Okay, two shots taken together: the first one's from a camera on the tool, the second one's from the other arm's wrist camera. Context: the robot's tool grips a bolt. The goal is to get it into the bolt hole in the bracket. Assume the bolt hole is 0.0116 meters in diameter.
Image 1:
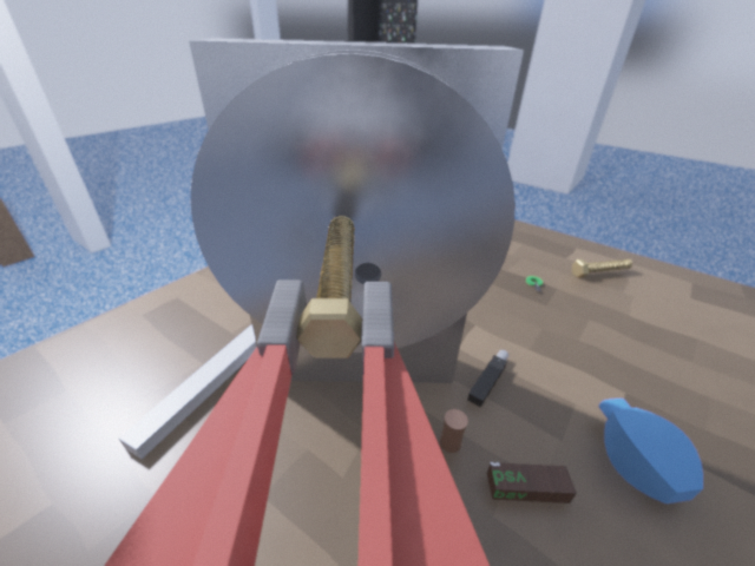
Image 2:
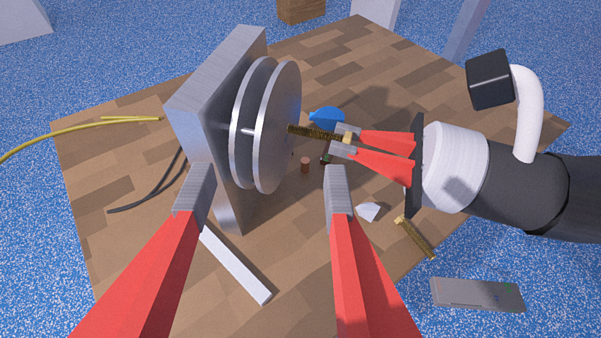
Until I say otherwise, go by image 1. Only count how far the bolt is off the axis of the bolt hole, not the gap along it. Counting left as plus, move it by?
-12 mm
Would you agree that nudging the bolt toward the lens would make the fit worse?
Yes
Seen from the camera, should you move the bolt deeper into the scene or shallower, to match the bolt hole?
Deeper
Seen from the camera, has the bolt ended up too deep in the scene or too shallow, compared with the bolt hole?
Too shallow
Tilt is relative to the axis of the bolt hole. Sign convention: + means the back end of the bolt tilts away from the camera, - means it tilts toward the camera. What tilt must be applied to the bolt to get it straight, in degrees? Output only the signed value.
-2.0
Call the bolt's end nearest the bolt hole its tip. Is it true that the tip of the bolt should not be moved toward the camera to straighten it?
Yes
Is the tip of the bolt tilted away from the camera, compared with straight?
No
